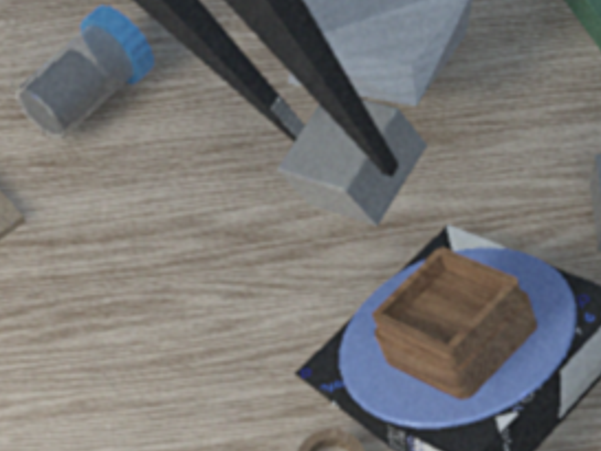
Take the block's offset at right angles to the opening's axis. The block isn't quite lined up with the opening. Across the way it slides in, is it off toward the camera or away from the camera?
away
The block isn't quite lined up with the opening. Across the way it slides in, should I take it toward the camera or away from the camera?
toward
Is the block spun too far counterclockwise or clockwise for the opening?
Counterclockwise
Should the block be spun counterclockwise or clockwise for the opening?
Clockwise
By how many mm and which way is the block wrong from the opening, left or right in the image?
9.5 mm left
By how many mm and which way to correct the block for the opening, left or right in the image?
9.5 mm right
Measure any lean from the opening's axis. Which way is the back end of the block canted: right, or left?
It's canted left.
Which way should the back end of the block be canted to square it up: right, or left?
It should be canted right.
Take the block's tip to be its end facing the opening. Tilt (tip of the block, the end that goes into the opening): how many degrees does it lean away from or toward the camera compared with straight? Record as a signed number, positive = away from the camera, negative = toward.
8.7°
